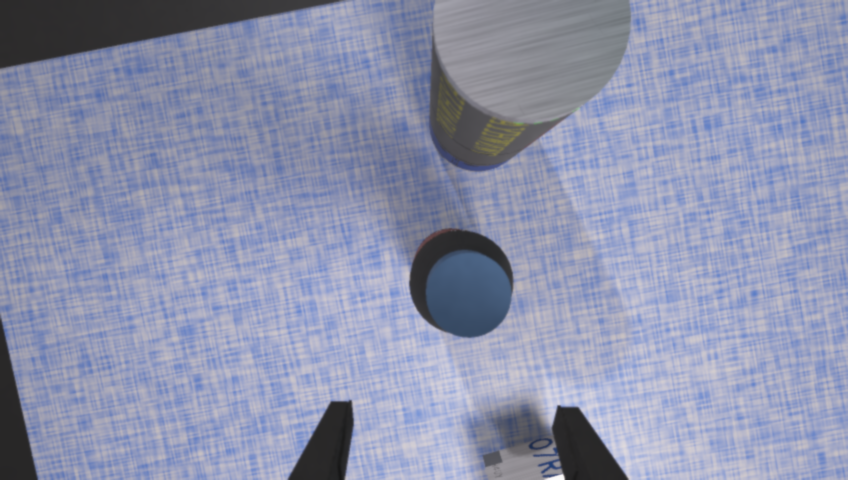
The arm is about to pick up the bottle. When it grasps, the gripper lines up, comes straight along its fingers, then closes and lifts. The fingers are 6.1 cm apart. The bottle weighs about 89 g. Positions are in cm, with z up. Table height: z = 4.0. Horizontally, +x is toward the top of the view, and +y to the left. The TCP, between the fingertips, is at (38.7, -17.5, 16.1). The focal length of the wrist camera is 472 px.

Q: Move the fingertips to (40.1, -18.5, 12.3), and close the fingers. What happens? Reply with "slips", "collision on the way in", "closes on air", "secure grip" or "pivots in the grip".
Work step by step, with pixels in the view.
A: Open fingertips: (394, 335) and (553, 338)
Their height above the table: 8.3 cm
Way in: clear.
The fingers overlap it by 0.1 cm from their tips.
They meet a corner or a slope.
That's too steep for friction to hold.
Answer: slips
